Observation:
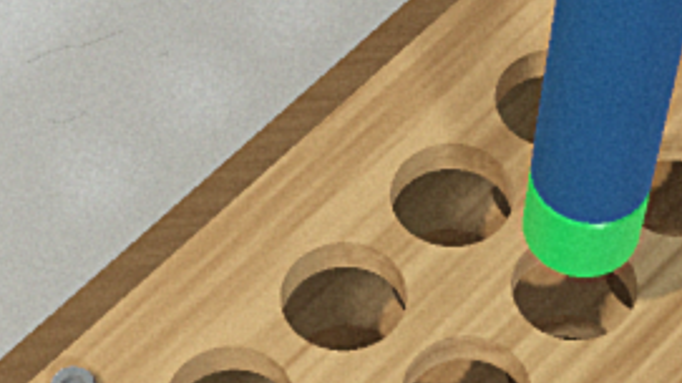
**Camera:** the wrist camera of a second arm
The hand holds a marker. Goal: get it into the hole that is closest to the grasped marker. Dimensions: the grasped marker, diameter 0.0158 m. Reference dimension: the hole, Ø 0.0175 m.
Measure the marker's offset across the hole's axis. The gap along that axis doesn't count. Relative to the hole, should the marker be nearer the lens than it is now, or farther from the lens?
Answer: Nearer

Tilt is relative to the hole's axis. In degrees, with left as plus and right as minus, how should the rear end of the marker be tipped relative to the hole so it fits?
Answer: +2°
